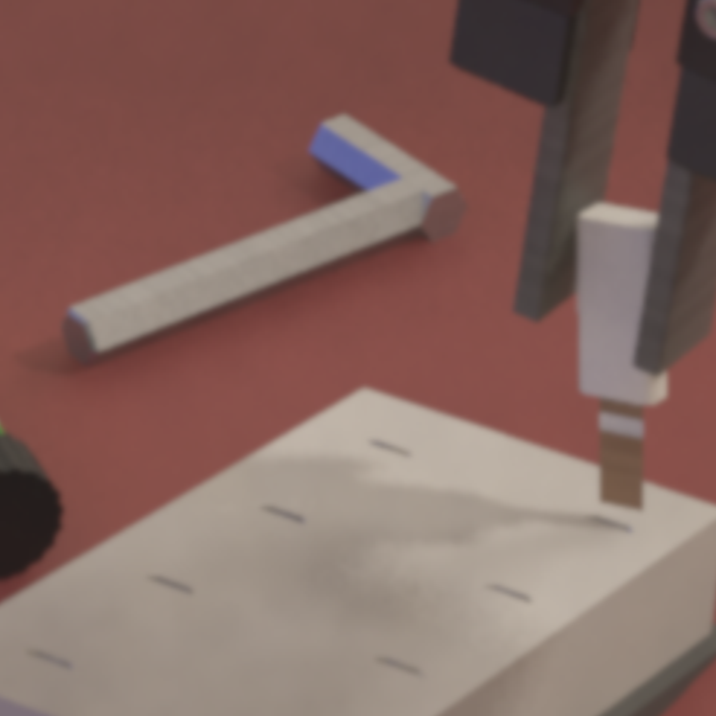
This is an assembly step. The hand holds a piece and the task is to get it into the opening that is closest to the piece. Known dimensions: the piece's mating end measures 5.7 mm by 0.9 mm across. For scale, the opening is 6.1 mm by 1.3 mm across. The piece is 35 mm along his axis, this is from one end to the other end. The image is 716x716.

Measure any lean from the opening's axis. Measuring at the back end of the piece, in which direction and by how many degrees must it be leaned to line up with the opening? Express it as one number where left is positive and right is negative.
-7.0°
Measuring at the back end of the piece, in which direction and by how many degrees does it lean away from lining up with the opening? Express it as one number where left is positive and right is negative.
+7.0°
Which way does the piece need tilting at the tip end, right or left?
Left
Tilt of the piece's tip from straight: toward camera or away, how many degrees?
Toward, 2.3°
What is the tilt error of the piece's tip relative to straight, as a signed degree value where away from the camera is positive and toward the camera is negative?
-2.3°
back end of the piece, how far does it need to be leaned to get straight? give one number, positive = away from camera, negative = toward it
-2.3°
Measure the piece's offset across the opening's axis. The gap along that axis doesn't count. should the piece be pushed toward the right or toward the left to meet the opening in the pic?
toward the left
